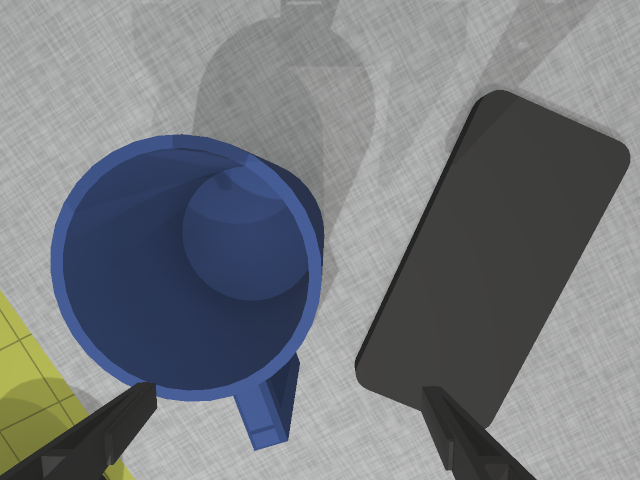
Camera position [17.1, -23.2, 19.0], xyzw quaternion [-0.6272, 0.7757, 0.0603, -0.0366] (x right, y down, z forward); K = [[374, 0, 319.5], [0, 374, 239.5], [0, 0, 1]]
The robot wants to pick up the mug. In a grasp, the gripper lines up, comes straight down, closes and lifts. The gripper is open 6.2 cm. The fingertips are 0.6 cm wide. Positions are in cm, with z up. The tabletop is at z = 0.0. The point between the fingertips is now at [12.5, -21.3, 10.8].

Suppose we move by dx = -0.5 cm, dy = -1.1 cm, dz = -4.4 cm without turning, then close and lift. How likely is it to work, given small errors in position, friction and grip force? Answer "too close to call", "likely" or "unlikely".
too close to call

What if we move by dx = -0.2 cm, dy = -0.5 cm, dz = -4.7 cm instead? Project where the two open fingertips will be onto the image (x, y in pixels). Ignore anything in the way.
[230, 324] and [403, 326]

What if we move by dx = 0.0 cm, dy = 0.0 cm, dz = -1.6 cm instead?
[182, 364] and [406, 366]

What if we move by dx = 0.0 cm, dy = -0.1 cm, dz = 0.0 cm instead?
[161, 394] and [425, 398]

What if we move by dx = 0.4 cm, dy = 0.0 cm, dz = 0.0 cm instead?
[152, 378] and [417, 381]

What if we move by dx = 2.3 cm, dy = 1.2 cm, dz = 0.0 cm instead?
[80, 311] and [351, 314]
